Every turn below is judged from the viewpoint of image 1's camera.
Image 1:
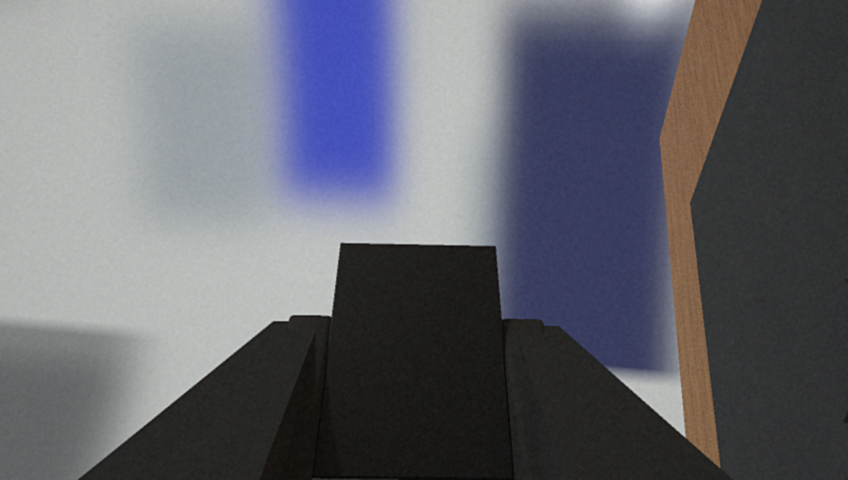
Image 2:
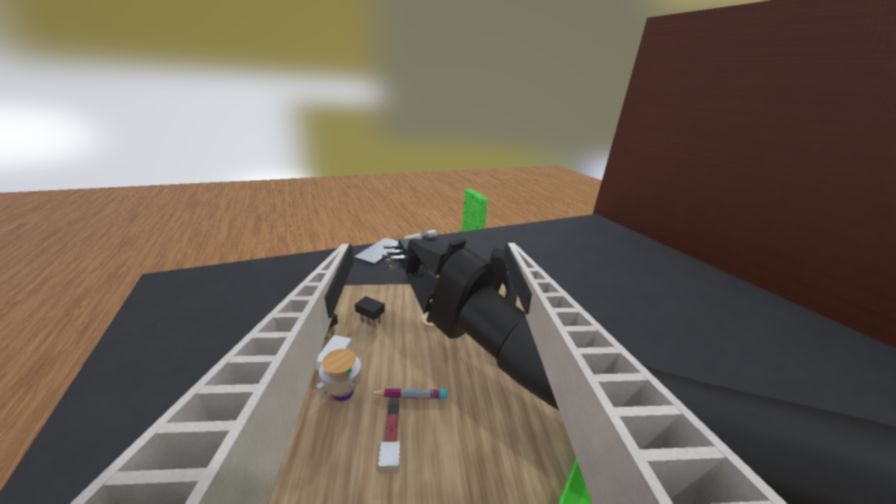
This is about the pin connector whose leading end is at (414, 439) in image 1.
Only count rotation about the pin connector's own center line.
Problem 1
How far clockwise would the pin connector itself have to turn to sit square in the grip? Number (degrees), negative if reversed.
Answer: 0.0
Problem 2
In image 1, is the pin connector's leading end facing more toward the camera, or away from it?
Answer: Away
